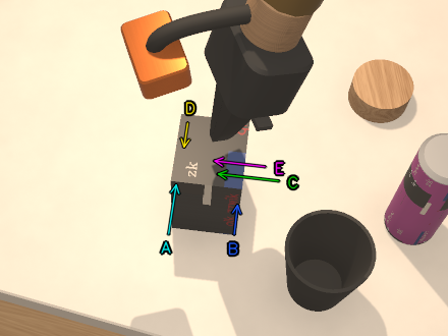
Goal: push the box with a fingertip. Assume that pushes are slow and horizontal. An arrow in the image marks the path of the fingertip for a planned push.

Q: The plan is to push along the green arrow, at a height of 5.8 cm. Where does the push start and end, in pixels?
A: From (278, 180) to (218, 174)

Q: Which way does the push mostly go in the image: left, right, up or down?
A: left

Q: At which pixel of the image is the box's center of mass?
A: (209, 176)

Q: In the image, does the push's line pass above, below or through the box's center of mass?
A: Through it

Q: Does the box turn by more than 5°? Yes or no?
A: No
